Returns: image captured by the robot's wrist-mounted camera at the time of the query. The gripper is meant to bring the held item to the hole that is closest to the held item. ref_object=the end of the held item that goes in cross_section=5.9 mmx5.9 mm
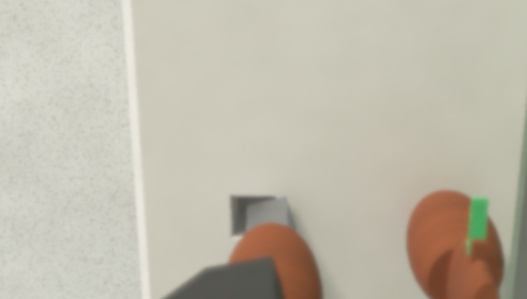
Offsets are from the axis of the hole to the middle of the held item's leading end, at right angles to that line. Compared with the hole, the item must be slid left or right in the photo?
Left

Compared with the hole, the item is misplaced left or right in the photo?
Right

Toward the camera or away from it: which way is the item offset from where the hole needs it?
Toward

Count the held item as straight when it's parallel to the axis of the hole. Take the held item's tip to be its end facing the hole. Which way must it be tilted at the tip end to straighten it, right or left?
right

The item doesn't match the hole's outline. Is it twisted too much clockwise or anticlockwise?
anticlockwise

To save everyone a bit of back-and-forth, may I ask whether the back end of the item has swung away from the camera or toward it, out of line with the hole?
Away

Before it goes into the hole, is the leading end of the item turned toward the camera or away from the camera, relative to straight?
toward
